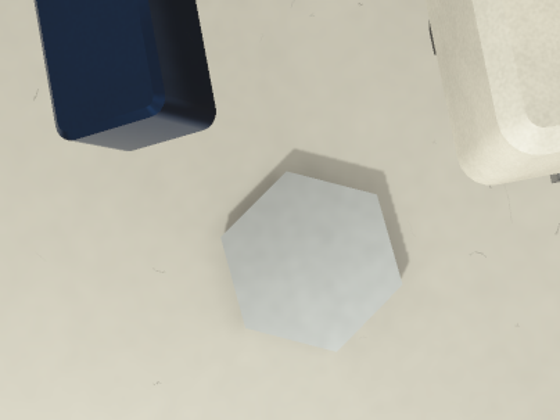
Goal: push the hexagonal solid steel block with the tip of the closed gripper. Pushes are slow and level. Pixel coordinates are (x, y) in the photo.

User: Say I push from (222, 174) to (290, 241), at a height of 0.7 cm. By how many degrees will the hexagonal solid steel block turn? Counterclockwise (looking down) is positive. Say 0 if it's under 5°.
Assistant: 0
